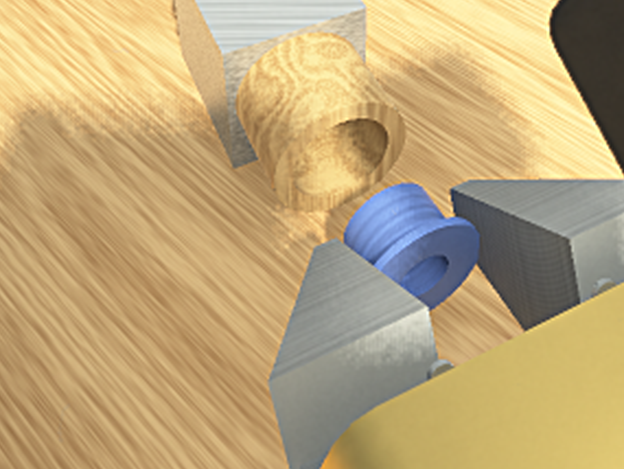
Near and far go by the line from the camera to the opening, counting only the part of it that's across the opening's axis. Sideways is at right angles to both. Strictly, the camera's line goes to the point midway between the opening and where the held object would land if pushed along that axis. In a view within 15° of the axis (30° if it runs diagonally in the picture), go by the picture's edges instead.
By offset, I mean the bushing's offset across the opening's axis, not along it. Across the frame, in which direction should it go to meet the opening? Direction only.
left
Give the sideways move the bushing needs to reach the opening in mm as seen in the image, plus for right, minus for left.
-1.7 mm
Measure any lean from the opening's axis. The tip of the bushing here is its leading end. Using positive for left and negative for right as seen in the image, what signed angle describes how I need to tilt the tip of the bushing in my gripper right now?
-2.8°
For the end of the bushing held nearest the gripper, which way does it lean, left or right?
right
